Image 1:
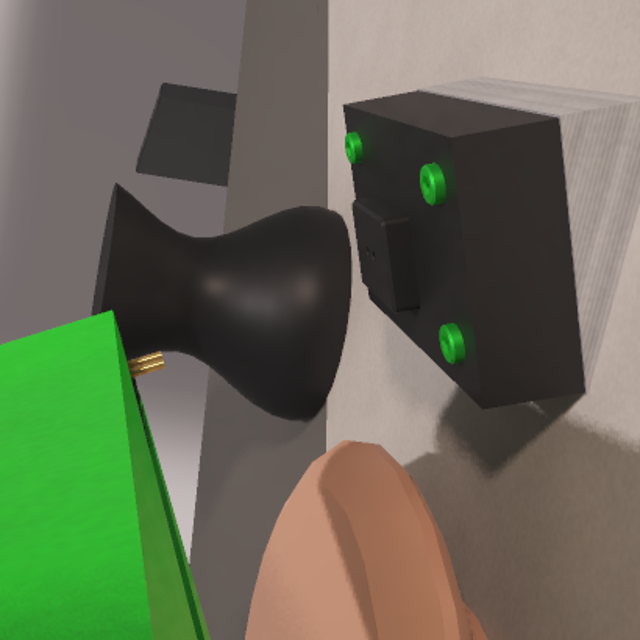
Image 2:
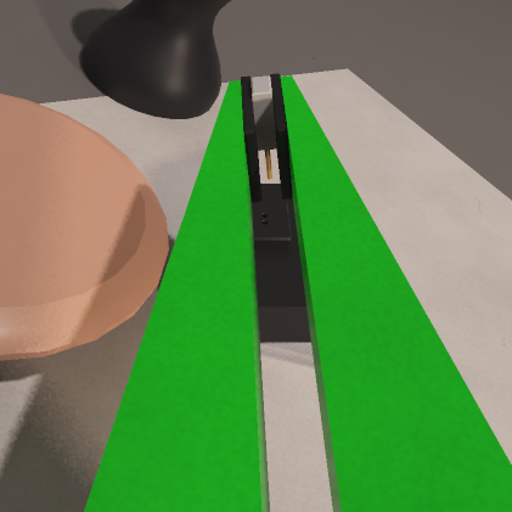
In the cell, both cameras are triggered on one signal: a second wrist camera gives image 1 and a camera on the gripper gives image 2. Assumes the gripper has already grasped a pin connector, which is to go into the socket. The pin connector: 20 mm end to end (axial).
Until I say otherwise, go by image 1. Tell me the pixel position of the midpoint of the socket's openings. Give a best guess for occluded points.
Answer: (370, 254)
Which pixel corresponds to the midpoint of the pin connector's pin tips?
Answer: (162, 359)
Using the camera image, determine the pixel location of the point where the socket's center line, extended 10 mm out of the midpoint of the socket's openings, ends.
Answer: (291, 268)
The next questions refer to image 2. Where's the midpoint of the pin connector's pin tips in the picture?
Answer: (269, 173)
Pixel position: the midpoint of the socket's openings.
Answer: (264, 218)
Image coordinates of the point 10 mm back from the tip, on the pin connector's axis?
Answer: (265, 130)
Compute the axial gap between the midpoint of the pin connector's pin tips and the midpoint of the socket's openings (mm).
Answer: 28.3 mm
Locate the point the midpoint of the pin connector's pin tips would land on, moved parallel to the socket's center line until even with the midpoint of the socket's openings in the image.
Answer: (263, 284)
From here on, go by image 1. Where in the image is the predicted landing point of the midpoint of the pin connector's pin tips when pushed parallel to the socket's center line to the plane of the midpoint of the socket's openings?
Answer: (429, 313)
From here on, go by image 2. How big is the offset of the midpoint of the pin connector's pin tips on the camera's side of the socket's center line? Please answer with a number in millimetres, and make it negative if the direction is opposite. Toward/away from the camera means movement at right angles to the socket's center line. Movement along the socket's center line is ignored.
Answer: 21.6
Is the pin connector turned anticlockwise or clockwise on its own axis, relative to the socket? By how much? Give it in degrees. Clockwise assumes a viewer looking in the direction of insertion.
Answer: Can't tell exactly from this view: probably between 11° clockwise and 19° anticlockwise. I'd look again from closer, or from another side.
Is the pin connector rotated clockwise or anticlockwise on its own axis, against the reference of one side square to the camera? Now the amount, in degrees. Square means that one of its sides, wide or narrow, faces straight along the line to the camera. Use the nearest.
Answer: Hard to tell from this view: somewhere between 11° clockwise and 19° anticlockwise. I'd look again from closer, or from another side.
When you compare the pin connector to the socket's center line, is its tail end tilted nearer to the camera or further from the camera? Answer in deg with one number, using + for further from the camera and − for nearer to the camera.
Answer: -2
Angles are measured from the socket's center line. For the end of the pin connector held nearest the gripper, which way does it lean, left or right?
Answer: left
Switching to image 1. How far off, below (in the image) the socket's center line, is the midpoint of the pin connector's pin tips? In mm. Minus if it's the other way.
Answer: 7.8
